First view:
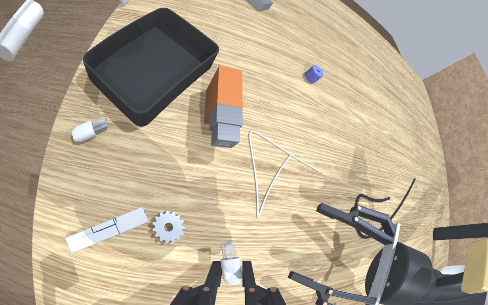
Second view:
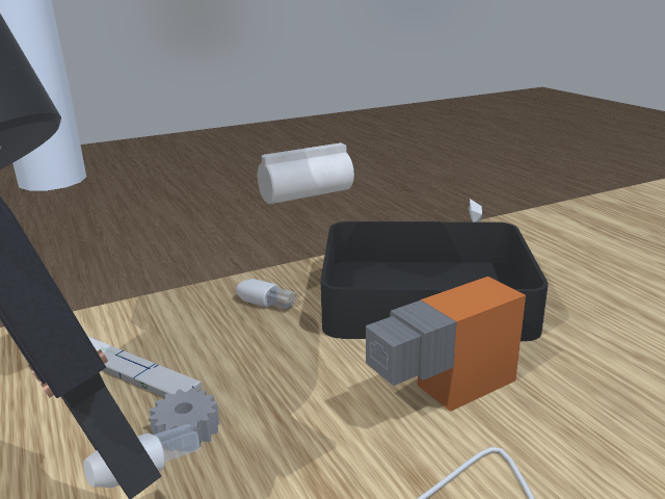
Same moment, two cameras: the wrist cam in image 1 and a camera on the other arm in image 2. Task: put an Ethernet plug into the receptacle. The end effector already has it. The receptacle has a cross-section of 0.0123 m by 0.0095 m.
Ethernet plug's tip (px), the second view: (193, 438)
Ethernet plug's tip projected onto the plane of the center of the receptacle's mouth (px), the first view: (227, 145)
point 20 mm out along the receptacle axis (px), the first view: (224, 164)
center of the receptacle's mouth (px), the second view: (378, 355)
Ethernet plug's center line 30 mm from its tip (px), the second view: (115, 464)
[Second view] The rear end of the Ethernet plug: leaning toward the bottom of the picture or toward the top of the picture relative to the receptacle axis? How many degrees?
up, 3 degrees
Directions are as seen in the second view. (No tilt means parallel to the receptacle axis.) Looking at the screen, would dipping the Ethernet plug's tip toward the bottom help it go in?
No
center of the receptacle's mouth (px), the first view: (225, 144)
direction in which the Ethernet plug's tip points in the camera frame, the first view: [-0.15, -0.92, 0.36]
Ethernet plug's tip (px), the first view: (227, 242)
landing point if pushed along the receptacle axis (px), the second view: (382, 363)
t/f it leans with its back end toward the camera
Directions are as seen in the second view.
true
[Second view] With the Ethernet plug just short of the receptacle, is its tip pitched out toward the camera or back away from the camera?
Back away from the camera
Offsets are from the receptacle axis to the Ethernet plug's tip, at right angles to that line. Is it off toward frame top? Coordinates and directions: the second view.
No
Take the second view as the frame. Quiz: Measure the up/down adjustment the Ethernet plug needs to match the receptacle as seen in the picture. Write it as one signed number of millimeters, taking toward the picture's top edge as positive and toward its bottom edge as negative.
+4 mm
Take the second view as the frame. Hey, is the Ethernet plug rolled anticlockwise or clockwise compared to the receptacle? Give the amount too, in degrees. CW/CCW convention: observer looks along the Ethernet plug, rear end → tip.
anticlockwise, 24 degrees
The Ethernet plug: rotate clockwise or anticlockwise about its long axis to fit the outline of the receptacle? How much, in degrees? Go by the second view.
clockwise, 24 degrees
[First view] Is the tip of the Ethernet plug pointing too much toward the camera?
No
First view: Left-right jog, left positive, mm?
2 mm
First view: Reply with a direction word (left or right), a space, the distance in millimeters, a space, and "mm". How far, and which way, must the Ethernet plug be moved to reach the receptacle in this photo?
left 2 mm
